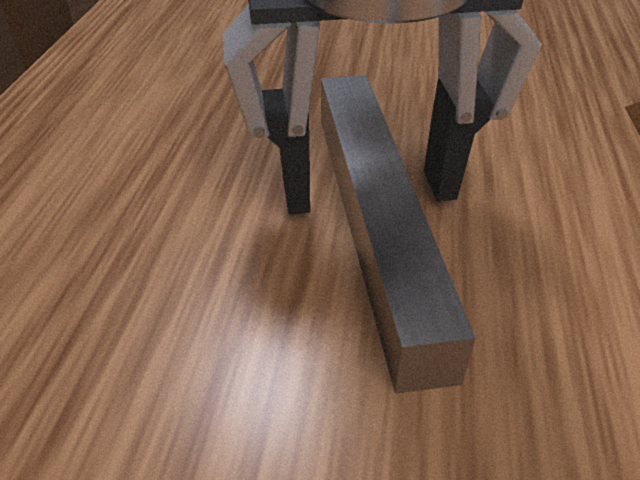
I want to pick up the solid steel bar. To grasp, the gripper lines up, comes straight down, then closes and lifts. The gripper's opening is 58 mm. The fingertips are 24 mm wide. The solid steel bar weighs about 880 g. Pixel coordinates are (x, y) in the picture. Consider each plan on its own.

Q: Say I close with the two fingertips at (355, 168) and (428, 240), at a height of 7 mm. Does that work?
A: No.

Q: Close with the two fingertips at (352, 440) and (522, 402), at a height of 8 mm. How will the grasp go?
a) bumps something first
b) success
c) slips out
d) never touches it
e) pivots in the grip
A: d

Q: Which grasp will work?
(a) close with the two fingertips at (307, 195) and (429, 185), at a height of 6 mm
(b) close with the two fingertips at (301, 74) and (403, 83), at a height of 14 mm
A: (a)

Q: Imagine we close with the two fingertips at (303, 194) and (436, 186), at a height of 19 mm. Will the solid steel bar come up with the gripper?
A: Yes.

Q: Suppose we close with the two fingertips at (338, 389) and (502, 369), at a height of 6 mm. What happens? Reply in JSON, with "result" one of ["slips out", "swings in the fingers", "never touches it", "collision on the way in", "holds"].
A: {"result": "swings in the fingers"}

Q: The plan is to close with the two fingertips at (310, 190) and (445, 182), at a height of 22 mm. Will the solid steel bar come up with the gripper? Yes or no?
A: Yes

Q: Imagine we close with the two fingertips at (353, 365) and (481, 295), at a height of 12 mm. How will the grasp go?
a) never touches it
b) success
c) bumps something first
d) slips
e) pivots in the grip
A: e

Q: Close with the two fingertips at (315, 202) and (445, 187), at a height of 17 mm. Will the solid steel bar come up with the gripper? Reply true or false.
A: true

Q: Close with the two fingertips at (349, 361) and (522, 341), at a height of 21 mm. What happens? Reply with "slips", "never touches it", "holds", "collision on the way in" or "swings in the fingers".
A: swings in the fingers
